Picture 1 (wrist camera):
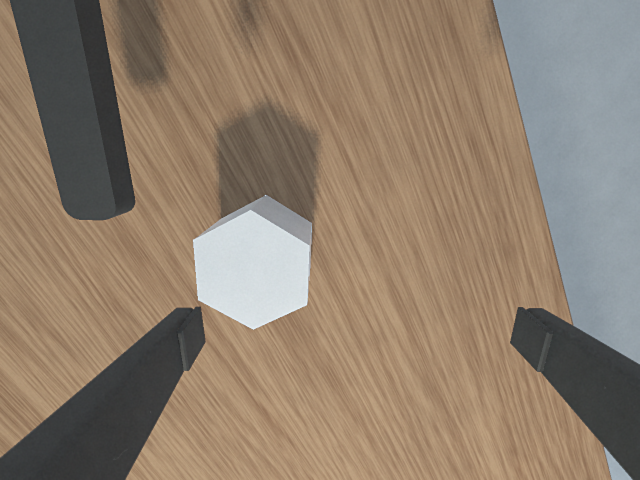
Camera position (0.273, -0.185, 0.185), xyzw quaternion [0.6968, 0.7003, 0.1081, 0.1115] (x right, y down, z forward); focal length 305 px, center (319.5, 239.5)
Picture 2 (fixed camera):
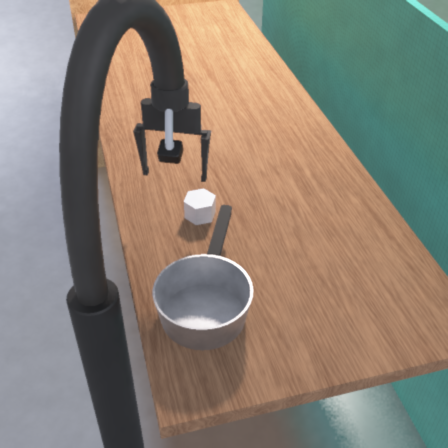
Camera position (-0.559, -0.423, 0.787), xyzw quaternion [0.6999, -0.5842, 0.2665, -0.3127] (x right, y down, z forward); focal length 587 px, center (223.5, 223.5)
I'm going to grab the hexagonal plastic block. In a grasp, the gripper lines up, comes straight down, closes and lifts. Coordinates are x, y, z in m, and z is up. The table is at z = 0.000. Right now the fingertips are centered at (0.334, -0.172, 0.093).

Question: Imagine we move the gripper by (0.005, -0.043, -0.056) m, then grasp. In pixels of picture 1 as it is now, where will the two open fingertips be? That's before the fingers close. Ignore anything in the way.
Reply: (162, 272) and (366, 273)

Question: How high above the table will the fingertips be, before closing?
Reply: 0.037 m

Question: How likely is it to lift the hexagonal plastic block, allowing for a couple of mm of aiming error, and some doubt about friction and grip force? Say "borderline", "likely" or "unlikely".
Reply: likely

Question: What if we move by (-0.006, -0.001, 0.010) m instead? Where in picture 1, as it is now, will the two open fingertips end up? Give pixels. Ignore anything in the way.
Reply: (187, 325) and (534, 326)

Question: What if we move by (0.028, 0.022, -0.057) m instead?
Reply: (286, 309) and (480, 310)
